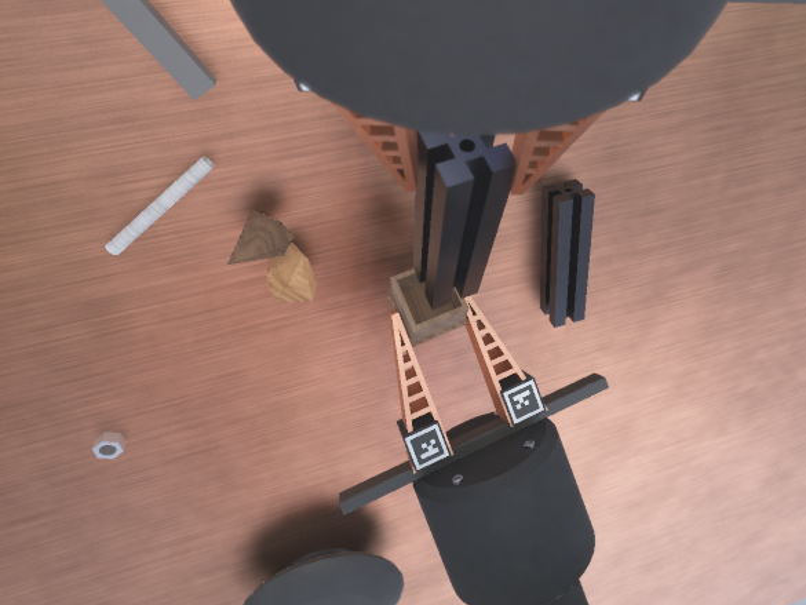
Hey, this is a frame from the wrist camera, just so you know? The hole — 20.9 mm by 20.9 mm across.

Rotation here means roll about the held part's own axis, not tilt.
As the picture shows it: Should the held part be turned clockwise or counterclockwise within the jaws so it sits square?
Clockwise
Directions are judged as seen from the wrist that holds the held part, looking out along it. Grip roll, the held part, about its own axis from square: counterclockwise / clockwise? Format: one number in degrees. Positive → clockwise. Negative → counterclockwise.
-26.3
